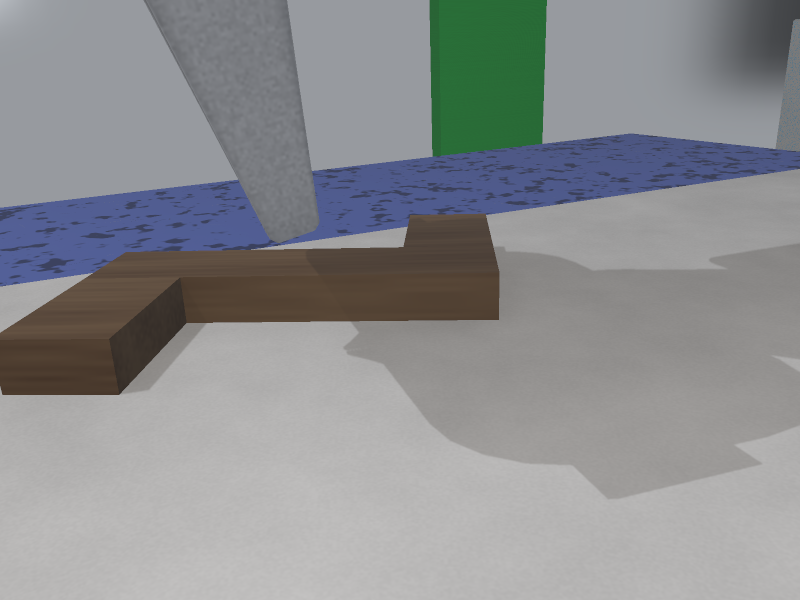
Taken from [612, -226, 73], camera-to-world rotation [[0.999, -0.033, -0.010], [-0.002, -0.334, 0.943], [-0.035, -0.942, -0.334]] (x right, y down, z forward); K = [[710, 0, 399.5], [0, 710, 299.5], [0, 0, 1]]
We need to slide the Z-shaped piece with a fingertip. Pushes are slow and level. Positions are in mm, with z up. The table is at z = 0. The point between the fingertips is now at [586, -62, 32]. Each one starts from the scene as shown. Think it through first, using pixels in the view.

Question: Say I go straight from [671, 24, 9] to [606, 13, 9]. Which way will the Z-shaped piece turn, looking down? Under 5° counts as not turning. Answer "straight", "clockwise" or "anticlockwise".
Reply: Center of mass: [299, 283]
Path: [567, 230] to [388, 244]
Looking along the push, its line passes 31 mm right of the center of mass.
Pushing on the right turns it counterclockwise.
Answer: anticlockwise

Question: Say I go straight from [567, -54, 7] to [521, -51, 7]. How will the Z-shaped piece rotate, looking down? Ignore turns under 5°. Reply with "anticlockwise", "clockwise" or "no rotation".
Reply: Center of mass: [299, 283]
Path: [234, 322] to [63, 323]
Looking along the push, its line passes 32 mm left of the center of mass.
Pushing on the left turns it clockwise.
Answer: clockwise

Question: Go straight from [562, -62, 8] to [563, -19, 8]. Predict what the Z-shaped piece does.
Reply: Center of mass: [299, 283]
Path: [206, 332] to [247, 278]
Looking along the push, its line passes 17 mm left of the center of mass.
Pushing on the left turns it clockwise.
Answer: It slides, and turns clockwise by about 15° (seen from above).

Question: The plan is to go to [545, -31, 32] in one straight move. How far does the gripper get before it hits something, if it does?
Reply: Path of the gripper's tip: [295, 234] to [164, 211]
Height above the table: 32 mm to 32 mm
Nothing is in the way.
Answer: All the way

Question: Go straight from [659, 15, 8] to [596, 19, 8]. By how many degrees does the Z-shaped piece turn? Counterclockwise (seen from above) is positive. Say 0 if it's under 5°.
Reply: Center of mass: [299, 283]
Path: [537, 239] to [359, 242]
Looking along the push, its line passes 43 mm right of the center of mass.
Pushing on the right turns it counterclockwise.
Answer: 23

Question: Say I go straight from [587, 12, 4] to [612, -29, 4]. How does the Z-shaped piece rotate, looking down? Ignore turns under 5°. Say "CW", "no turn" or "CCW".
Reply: Center of mass: [299, 283]
Path: [334, 258] to [407, 294]
Looking along the push, its line passes 25 mm left of the center of mass.
Pushing on the left turns it clockwise.
Answer: CW
